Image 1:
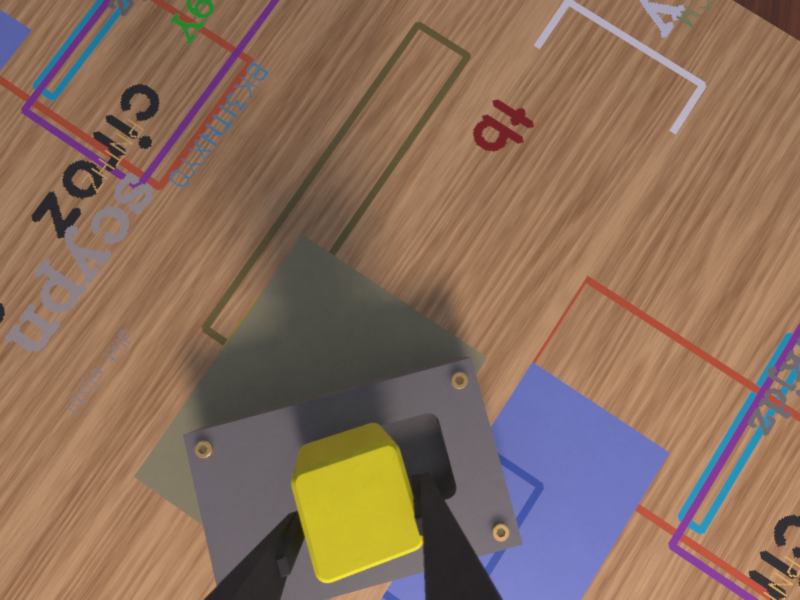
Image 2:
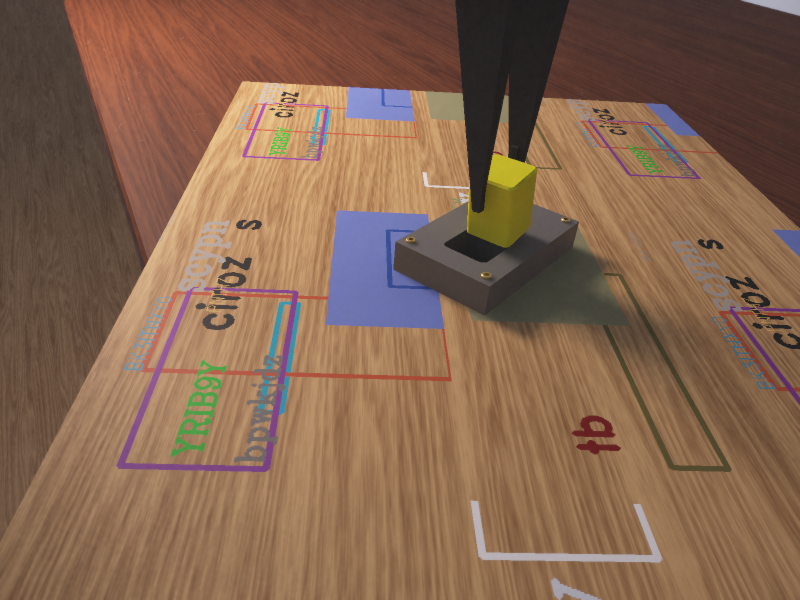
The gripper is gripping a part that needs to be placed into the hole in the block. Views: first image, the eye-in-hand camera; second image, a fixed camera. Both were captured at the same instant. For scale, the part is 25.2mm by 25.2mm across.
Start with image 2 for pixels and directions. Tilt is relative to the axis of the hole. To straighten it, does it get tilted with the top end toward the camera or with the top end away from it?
Top away

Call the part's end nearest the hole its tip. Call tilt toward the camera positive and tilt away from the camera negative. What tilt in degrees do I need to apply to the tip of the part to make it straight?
+8°

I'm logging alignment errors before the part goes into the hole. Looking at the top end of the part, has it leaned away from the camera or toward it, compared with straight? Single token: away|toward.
toward

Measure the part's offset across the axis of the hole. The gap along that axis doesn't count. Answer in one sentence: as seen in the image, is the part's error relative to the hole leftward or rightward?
Its error is rightward.

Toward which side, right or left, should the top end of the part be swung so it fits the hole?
right

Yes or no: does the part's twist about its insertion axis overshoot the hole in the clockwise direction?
No

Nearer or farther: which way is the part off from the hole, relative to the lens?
Farther

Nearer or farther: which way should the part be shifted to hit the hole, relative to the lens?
Nearer
